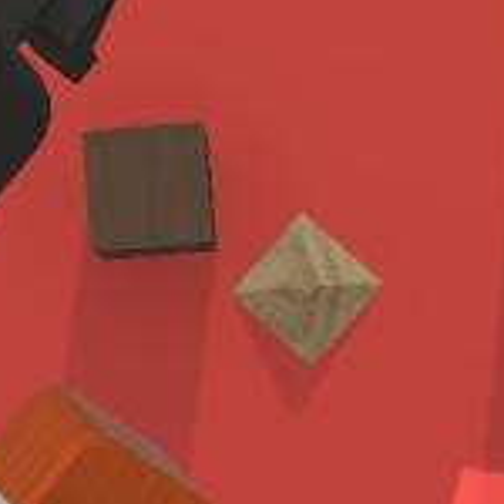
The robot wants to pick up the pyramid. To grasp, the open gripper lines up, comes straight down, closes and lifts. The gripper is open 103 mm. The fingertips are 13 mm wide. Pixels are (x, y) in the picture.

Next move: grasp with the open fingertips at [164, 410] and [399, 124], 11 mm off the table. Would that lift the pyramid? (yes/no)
no
